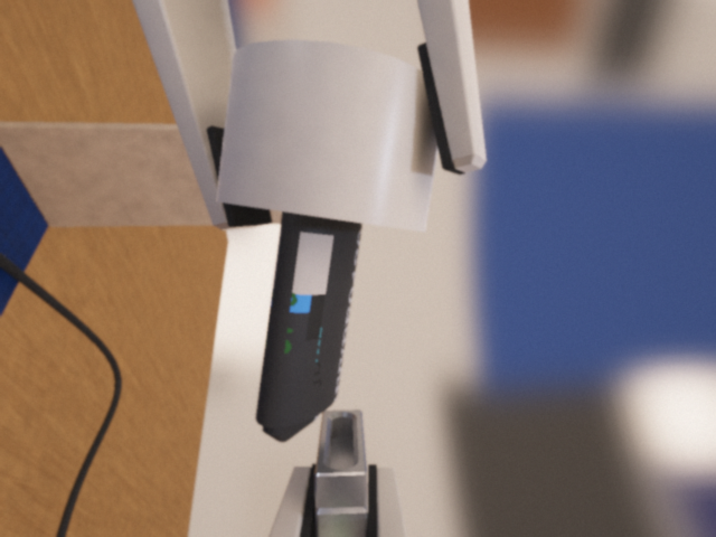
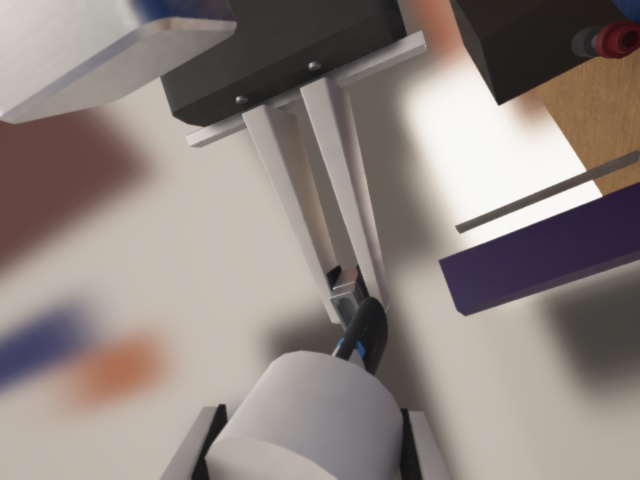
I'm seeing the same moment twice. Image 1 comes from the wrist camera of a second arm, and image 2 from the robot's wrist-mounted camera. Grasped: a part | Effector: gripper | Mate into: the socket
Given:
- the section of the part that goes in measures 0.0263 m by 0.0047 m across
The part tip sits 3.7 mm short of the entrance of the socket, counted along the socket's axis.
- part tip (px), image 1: (296, 428)
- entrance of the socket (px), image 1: (341, 436)
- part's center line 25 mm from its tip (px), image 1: (311, 325)
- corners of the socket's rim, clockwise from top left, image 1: (331, 414), (352, 413), (354, 466), (327, 466)
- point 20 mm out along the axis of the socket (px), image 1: (340, 356)
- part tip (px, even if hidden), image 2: (375, 320)
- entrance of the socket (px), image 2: (355, 327)
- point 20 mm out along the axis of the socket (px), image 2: (347, 358)
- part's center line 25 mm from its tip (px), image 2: (356, 362)
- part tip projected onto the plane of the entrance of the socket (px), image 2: (376, 315)
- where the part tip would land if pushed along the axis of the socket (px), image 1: (297, 443)

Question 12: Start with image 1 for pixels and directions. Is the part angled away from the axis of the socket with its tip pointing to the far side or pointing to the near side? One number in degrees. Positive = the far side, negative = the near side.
+1.3

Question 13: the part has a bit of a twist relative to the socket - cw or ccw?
cw

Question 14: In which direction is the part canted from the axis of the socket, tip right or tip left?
left

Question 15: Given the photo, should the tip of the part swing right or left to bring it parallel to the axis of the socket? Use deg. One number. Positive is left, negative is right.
-9.0

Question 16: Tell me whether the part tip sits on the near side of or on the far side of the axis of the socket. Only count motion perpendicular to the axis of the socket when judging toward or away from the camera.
near side
